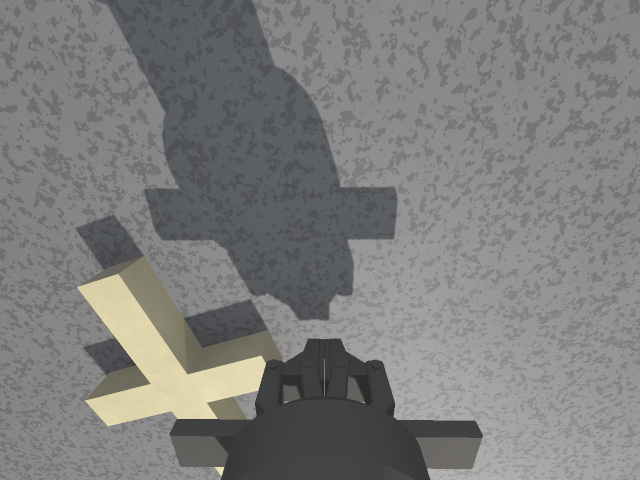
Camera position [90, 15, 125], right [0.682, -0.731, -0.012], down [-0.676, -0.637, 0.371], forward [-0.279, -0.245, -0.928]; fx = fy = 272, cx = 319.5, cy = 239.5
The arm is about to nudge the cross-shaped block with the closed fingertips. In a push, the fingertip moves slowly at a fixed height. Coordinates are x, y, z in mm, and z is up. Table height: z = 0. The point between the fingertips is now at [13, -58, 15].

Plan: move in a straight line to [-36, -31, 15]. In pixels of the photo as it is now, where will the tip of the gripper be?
[227, 374]

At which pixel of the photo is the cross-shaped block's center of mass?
[187, 378]

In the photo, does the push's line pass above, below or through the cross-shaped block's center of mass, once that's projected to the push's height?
Through it

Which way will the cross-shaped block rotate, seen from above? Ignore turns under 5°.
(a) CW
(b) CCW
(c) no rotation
c
